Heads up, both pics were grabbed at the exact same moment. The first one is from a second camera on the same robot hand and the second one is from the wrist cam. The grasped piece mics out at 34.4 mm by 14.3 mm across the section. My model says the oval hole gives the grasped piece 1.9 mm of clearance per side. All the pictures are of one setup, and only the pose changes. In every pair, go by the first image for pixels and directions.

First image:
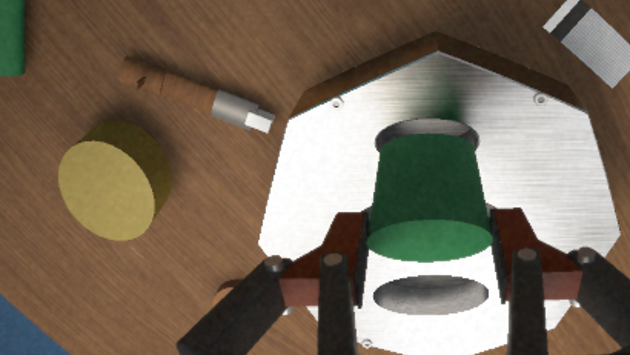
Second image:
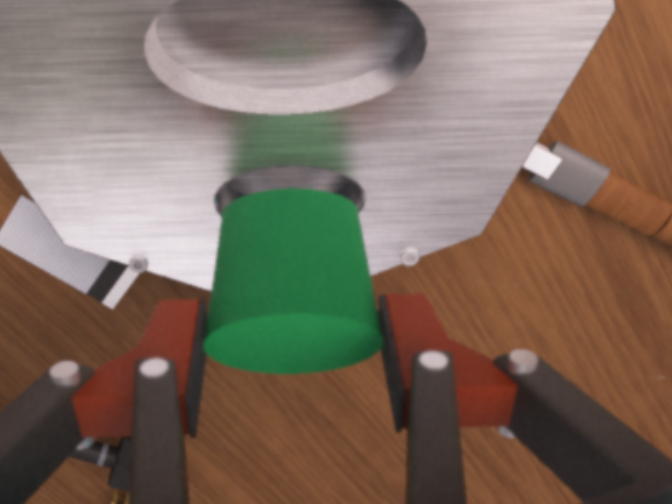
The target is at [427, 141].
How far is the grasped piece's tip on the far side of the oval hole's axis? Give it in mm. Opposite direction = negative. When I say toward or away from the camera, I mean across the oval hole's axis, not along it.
0.0
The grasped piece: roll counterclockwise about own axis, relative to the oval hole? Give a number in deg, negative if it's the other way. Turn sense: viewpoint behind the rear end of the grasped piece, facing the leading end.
0
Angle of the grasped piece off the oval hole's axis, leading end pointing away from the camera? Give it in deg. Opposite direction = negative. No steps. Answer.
0

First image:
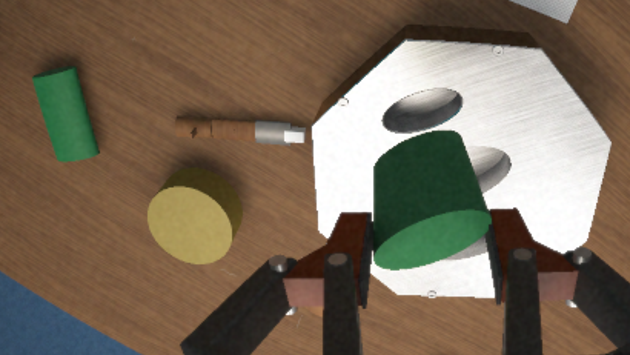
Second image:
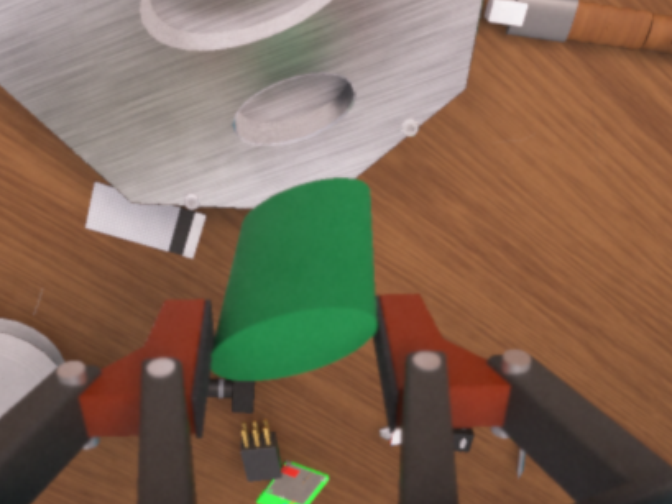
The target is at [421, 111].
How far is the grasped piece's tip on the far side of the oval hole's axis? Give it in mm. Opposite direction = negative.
-6.0
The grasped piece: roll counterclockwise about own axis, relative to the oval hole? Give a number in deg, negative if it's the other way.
+3
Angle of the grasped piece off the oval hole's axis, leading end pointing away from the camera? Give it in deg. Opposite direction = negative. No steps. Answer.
+1

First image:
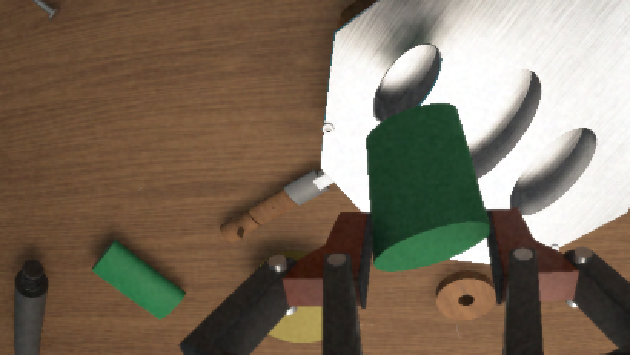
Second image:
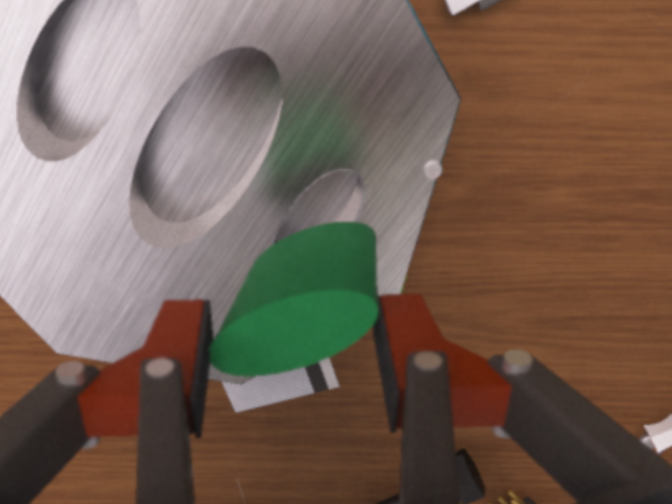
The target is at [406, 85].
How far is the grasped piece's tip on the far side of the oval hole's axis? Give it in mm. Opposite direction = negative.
+3.7
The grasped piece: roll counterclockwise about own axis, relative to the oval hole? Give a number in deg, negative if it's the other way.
-34
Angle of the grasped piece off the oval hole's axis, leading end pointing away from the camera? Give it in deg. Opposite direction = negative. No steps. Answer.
-10

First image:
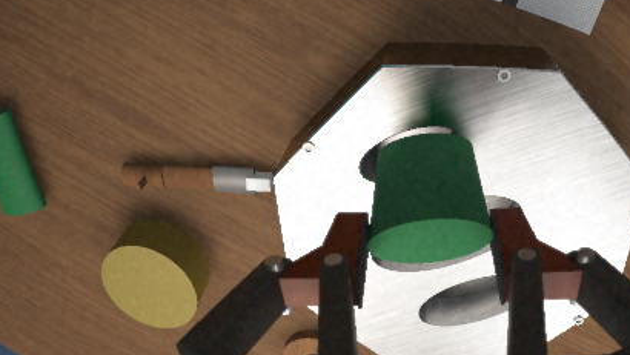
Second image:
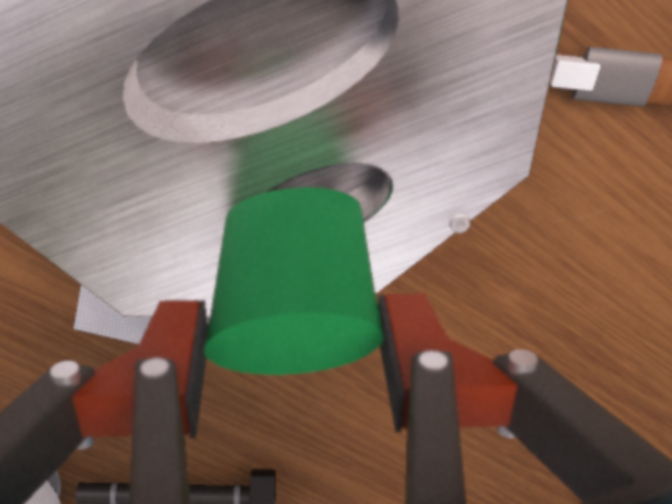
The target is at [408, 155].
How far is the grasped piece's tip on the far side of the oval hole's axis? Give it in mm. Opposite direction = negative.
-1.9
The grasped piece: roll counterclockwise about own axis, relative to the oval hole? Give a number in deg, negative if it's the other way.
-15
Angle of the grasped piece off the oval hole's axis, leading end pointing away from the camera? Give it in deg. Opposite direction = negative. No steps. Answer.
0

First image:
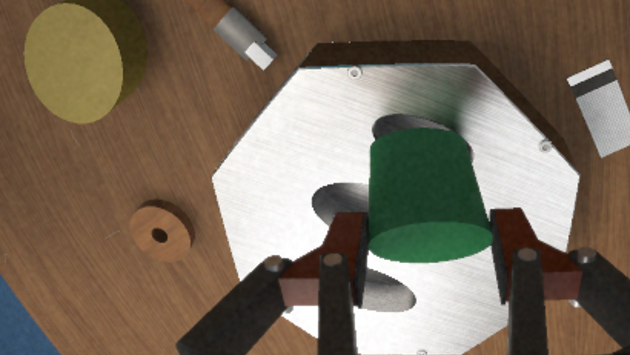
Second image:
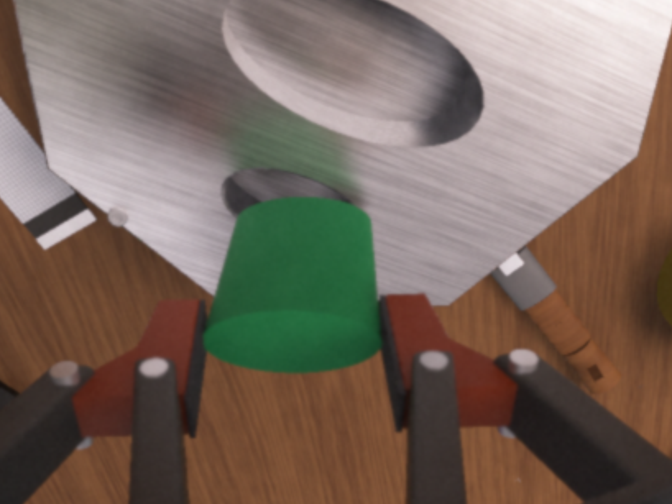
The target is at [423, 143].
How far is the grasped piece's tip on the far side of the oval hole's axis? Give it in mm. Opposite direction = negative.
-1.2
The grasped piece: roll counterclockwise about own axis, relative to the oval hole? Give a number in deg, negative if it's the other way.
+23
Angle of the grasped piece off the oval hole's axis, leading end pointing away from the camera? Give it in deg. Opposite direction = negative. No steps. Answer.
-1

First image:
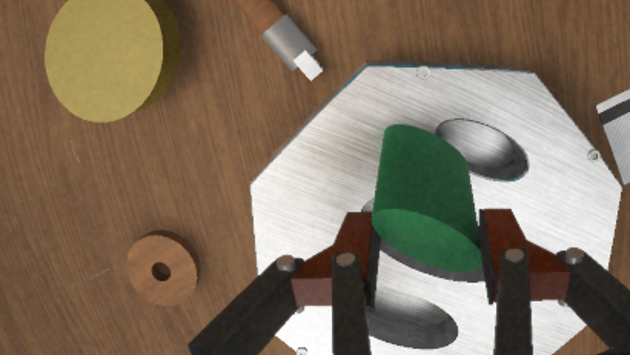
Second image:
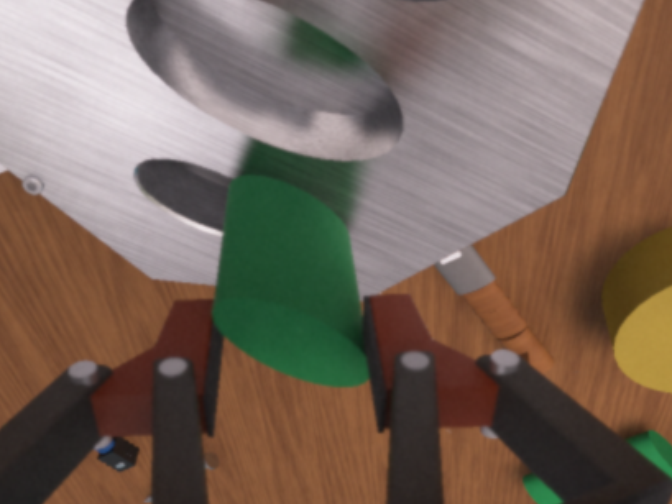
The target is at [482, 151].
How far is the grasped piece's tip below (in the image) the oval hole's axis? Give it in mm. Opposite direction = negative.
-0.8
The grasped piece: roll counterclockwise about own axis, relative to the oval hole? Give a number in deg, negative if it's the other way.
-5
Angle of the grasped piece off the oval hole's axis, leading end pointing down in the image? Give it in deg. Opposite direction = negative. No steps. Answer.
-13
